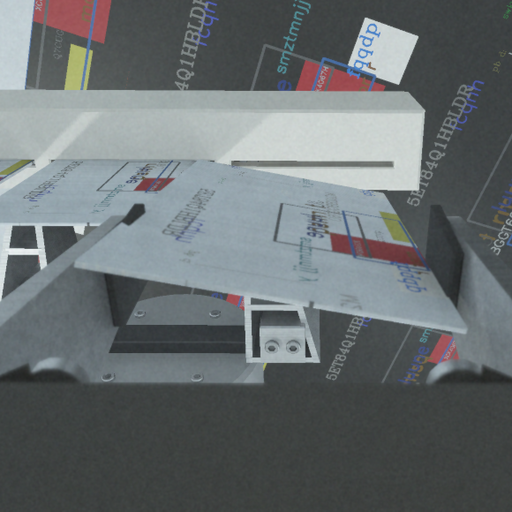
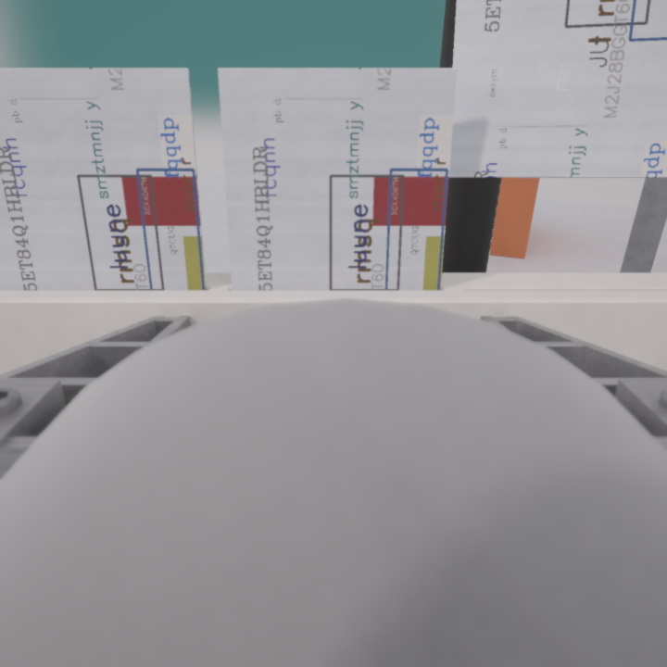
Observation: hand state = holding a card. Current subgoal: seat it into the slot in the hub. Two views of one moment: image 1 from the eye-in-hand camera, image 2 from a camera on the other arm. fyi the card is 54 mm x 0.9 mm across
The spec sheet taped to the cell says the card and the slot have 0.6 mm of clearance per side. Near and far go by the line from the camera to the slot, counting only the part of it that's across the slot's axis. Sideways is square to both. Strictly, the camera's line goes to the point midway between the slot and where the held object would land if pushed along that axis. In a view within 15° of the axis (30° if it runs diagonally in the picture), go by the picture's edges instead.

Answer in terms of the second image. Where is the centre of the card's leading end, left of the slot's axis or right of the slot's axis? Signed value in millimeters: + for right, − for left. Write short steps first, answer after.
Leading end at (556, 177), slot at (570, 288)
Gap along the axis ≈ 27.5 mm
Pushed straight in, it lands at (541, 284)
Its miss has a component of 29.3 px left
Scale that way ≈ 4.1 px/mm
Offset = 29.3 / 4.1 = 7.1 mm
Answer: -7.1

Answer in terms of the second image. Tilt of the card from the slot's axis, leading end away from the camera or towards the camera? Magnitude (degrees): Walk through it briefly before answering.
Leading end at (556, 177)
30 mm back along its center line: (570, 46)
If it were straight, that would be at (575, 42)
The difference has a component of 2.4 px away from the camera
At about 0.62 px/mm, that's 2.4 / 0.62 = 3.9 mm
Its back end leans asin(3.9 / 30) = 7° that way, so its leading end points towards the camera
Answer: towards, 7°

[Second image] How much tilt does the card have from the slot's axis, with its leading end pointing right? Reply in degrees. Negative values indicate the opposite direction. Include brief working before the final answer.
Leading end at (556, 177)
30 mm back along its center line: (570, 46)
If it were straight, that would be at (575, 42)
The difference has a component of 5.6 px left
At about 4.65 px/mm, that's 5.6 / 4.65 = 1.2 mm
Its back end leans asin(1.2 / 30) = 2° that way, so its leading end points right
Answer: 2

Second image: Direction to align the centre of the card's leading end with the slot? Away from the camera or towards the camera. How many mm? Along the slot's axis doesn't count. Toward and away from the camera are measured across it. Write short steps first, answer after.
The second image: leading end at (556, 177), slot at (570, 288)
The first image: leading end at (291, 177), slot at (312, 164)
Let g be the gap along the axis, d the offset away from the second image's camera, and s the offset to the right in the second image
s ≈ -7.1 mm
In the second image it looks 27.0 mm out along the axis: 0.97 g + 0.24 d + 0.01 s = 27.0
In the first image it looks 3.9 mm out along the axis: 0.3 g - 0.88 d + 0.37 s = 3.9
Solving: g = 27.4 mm, d = 1.9 mm
Answer: towards, 1.9 mm

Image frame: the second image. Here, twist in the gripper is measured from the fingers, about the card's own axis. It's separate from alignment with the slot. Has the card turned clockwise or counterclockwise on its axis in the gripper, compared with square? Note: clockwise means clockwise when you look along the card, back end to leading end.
clockwise

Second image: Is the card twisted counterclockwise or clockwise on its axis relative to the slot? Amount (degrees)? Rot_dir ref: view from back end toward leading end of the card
clockwise, 11°

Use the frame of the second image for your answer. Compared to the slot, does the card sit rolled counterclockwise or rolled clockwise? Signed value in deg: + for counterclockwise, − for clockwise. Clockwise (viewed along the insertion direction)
-11

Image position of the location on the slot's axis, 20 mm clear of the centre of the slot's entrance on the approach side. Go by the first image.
(312, 183)

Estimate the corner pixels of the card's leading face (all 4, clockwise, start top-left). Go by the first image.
(203, 160), (378, 192), (378, 195), (203, 163)

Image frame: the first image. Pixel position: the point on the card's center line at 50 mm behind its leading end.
(285, 225)

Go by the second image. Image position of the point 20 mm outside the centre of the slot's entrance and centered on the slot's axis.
(583, 210)

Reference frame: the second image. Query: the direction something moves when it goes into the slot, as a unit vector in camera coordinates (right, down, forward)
[0.00, 0.94, 0.35]

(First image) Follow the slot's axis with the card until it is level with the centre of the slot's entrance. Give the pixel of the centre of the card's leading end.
(295, 151)

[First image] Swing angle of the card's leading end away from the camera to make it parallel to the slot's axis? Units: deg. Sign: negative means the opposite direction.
-8

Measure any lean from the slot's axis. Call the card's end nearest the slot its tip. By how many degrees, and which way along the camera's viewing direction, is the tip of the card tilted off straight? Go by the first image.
8° away from the camera
